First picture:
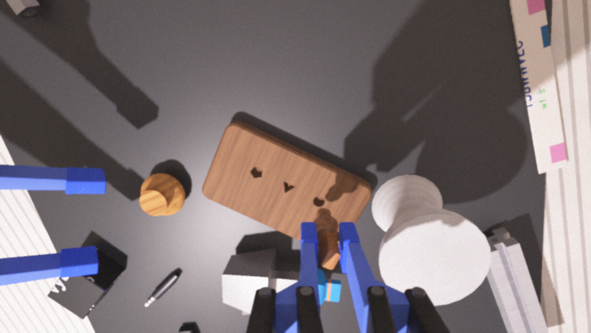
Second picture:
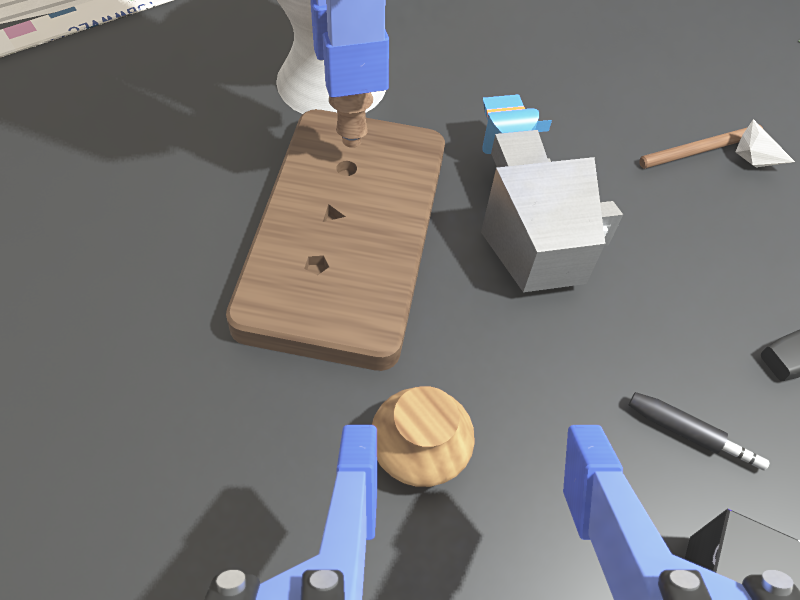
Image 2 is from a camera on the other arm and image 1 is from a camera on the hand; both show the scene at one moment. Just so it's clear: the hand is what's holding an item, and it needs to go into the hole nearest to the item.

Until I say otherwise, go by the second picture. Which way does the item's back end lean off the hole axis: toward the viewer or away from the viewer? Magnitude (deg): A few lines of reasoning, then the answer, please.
If it were straight, the item would be seen about 45° from end-on
It's seen about 51° from end-on
Its back end leans 51 - 45 = 6° away from the viewer, so its tip points toward the viewer
Final answer: 6° away
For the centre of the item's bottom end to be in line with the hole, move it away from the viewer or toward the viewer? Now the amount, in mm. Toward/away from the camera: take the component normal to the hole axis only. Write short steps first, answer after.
The second picture: tip at (352, 141), hole at (346, 168)
The first picture: tip at (322, 212), hole at (318, 201)
Let g be the gap along the axis, d the offset away from the second picture's camera, and s the offset to the right in the second picture
s ≈ 1.9 mm
In the second picture it looks 9.4 mm out along the axis: 0.69 g + 0.73 d = 9.4
In the first picture it looks 2.8 mm across the axis (right is positive): 0.99 d - 0.17 s = 2.8
Solving: g = 10.3 mm, d = 3.2 mm
Final answer: 3.2 mm toward
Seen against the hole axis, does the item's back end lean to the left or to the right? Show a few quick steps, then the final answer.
Tip at (352, 141)
10 mm back along its center line: (351, 118)
If it were straight, that would be at (352, 120)
The difference has a component of 0.9 px to the left
At about 2.93 px/mm, that's 0.9 / 2.93 = 0.3 mm
Its back end leans asin(0.3 / 10) = 2° that way, so its tip points to the right
Final answer: left
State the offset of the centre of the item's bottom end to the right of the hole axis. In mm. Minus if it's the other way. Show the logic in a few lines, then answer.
Tip at (352, 141), hole at (346, 168)
Gap along the axis ≈ 10.3 mm
Pushed straight in, it lands at (352, 161)
Its miss has a component of 5.3 px to the right
Scale that way ≈ 2.76 px/mm
Offset = 5.3 / 2.76 = 1.9 mm
Final answer: +1.9
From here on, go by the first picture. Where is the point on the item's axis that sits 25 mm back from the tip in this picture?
(326, 233)
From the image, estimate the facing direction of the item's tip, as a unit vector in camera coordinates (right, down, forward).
[0.00, -0.32, 0.95]
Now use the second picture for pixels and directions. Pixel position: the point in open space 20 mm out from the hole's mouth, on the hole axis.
(346, 127)
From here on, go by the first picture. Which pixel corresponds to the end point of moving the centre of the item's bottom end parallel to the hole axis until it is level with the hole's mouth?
(323, 205)
